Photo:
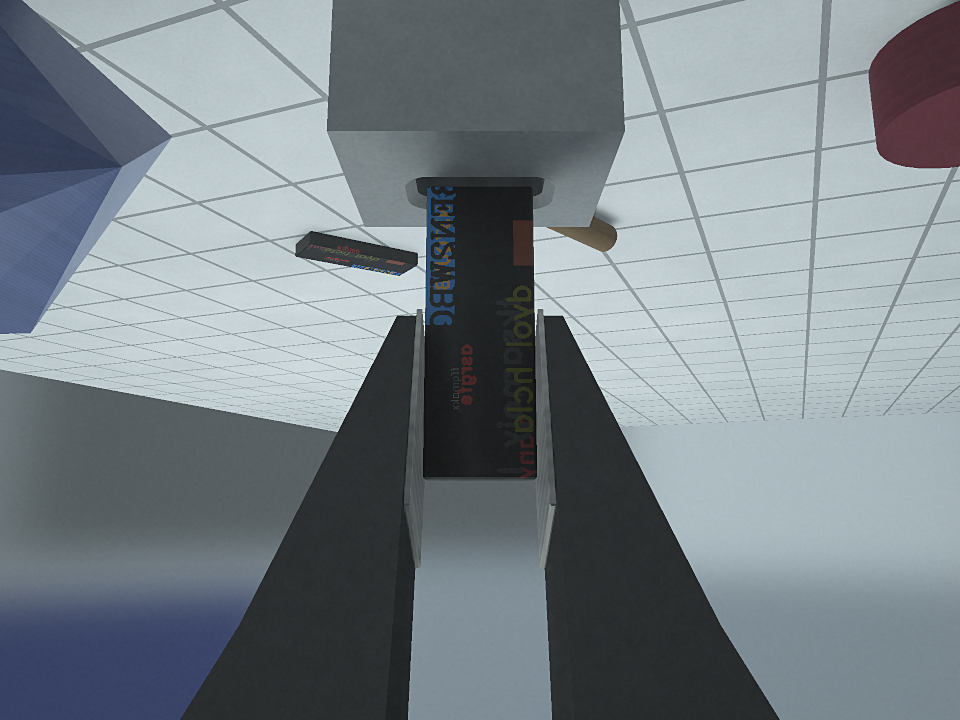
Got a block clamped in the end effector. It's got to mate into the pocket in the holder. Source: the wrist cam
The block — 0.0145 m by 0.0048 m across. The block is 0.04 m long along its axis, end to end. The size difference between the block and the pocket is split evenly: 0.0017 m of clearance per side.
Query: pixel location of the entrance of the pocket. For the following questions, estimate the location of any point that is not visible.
x=480, y=194
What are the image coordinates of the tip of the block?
x=479, y=192
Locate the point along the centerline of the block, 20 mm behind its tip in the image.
x=479, y=332
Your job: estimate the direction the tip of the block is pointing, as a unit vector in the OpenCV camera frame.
[0.00, -0.98, 0.20]
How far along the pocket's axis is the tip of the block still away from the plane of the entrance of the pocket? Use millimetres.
0.2 mm
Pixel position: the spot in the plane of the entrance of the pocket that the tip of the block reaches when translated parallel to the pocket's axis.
x=479, y=191
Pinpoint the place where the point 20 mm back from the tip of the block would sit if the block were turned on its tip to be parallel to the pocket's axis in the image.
x=479, y=331
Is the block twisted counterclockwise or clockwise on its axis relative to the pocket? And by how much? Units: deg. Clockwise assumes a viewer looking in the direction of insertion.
0°
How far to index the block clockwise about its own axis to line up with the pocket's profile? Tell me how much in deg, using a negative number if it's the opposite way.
0
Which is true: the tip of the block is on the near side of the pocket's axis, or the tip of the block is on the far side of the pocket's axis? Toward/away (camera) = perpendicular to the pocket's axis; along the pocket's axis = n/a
near side
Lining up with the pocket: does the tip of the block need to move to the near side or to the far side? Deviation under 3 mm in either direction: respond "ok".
ok
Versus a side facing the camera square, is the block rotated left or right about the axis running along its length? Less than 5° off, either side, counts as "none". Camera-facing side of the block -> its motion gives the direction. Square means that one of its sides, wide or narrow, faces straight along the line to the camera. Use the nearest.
none
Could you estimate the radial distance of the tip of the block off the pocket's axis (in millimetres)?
0.8
